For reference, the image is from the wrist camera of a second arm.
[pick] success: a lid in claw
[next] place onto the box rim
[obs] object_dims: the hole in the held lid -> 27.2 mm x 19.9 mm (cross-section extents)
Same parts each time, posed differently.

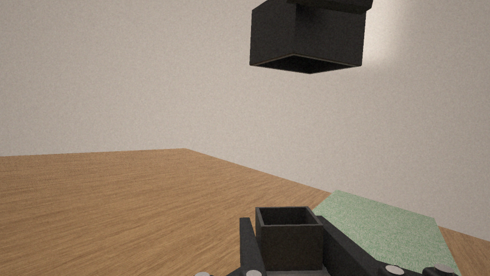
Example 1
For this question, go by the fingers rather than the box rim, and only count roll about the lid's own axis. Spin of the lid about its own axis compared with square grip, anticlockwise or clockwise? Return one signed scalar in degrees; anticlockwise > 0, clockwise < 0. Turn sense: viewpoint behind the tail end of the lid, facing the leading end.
26.5
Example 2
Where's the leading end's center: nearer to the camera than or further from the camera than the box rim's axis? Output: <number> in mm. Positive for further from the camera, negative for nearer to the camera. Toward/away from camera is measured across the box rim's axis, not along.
-17.5
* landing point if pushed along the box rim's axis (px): [300, 237]
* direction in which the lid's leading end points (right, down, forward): [-0.04, 1.00, 0.08]

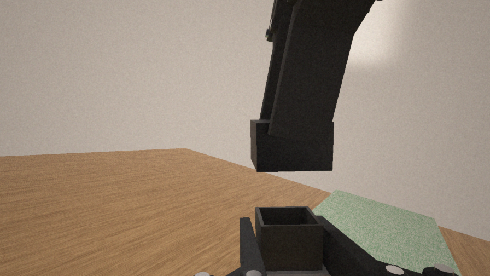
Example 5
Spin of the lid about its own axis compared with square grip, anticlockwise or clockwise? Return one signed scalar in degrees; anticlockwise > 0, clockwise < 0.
0.0
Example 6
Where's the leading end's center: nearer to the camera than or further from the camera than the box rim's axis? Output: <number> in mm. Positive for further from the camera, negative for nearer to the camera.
0.0
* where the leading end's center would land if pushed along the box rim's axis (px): [286, 215]
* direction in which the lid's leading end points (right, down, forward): [0.01, 0.99, 0.11]

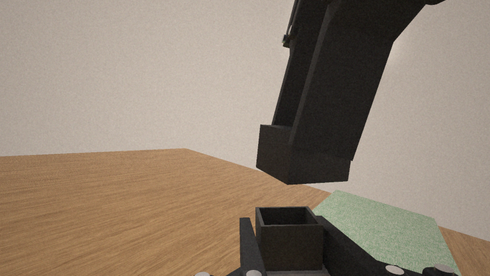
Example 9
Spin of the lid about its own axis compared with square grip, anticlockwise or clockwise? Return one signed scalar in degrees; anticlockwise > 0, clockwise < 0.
22.3
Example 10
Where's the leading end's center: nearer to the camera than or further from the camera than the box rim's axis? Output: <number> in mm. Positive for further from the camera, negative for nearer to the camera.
-3.2
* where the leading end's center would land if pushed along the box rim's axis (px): [298, 219]
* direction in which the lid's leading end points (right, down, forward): [-0.09, 0.99, 0.11]

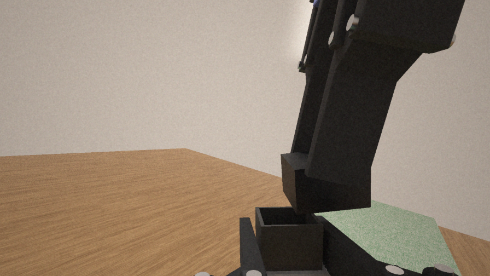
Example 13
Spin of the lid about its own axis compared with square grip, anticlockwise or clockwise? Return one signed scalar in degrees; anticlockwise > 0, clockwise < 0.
4.0
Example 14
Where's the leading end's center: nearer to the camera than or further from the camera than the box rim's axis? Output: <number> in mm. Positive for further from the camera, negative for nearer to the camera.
5.5
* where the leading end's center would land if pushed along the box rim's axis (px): [321, 214]
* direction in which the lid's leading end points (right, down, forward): [0.10, 0.98, 0.17]

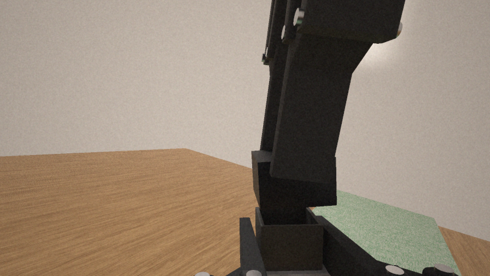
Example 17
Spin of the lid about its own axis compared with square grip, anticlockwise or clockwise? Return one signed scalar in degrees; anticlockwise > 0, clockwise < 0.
0.0
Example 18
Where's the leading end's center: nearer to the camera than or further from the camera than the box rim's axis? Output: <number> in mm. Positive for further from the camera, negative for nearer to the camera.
-2.2
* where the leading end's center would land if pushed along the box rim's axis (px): [290, 218]
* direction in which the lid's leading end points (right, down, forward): [0.07, 0.99, 0.11]

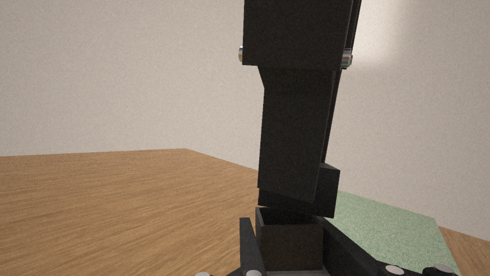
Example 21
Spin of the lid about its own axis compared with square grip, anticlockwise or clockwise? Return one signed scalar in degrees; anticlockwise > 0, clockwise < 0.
17.6
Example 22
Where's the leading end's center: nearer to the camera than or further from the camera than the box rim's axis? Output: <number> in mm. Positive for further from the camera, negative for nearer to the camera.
0.6
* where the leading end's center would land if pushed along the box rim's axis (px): [291, 215]
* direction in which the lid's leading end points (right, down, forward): [-0.13, 0.99, 0.01]

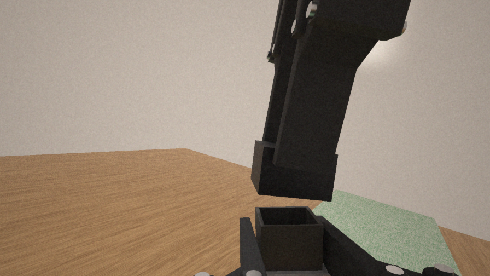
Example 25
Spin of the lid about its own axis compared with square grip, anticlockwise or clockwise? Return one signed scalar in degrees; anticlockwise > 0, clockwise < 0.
-0.1
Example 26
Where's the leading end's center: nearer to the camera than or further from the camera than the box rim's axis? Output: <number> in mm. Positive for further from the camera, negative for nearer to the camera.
0.2
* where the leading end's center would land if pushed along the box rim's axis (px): [286, 215]
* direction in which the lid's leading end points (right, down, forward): [-0.11, 0.99, 0.07]

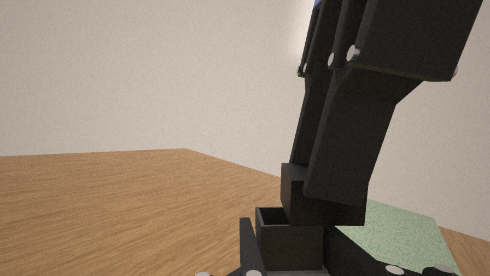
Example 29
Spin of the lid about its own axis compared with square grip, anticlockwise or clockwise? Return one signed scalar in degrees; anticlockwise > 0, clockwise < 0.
0.0
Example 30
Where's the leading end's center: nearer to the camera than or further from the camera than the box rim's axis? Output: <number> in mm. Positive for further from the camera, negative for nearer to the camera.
5.4
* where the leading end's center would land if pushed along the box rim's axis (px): [317, 214]
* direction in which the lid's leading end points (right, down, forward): [0.01, 0.98, 0.17]
